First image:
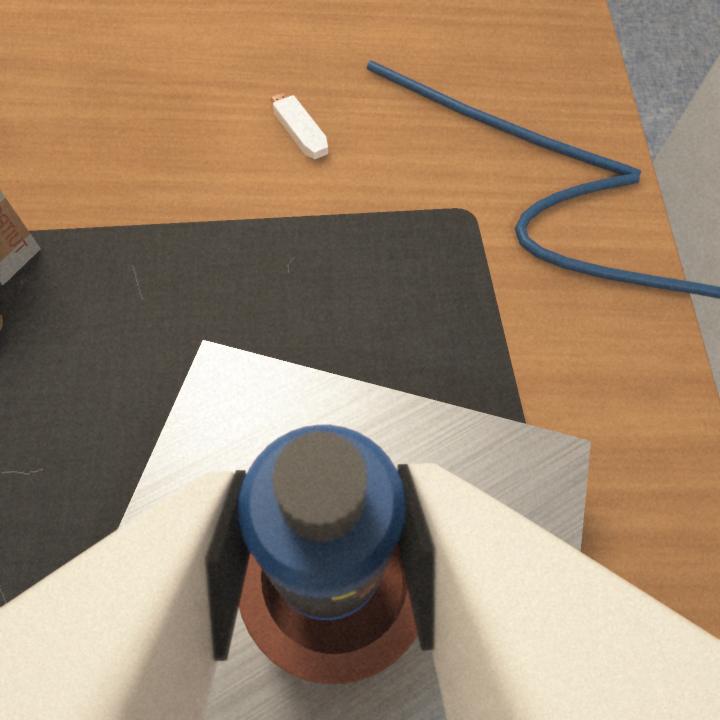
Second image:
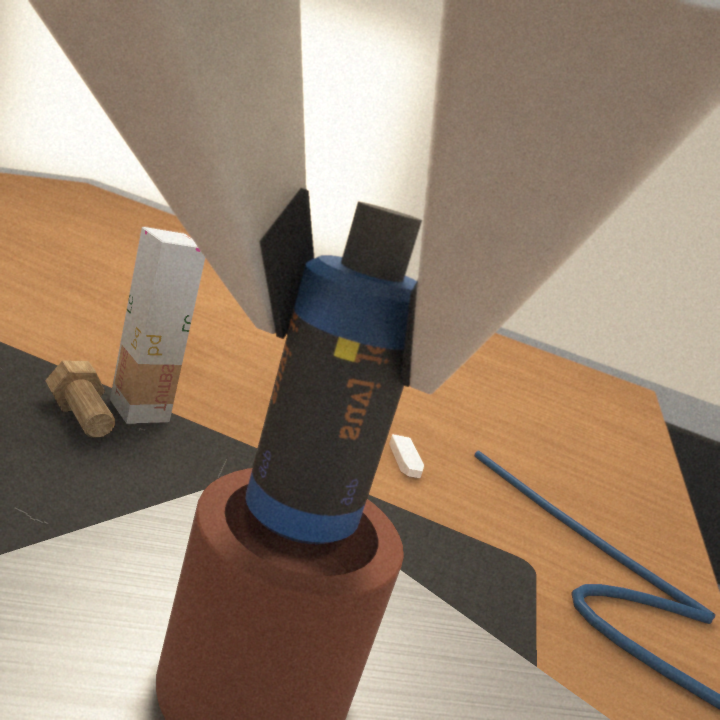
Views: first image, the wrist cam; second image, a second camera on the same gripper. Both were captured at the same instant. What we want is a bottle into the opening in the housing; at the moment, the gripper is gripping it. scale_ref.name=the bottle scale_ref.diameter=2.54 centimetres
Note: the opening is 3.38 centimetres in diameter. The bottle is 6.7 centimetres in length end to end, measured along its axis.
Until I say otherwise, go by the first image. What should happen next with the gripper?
It's lined up and straight, so push it straight in.
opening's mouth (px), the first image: (335, 571)
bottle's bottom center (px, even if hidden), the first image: (327, 560)
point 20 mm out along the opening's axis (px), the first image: (335, 556)
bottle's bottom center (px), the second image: (301, 513)
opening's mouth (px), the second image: (303, 522)
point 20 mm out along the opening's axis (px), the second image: (328, 440)
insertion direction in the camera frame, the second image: [-0.28, 0.92, 0.28]
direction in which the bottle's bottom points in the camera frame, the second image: [-0.27, 0.92, 0.28]
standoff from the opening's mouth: 0 mm
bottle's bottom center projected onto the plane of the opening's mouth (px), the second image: (300, 514)
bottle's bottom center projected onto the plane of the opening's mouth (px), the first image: (327, 560)
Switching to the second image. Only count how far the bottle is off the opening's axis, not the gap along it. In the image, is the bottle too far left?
Yes
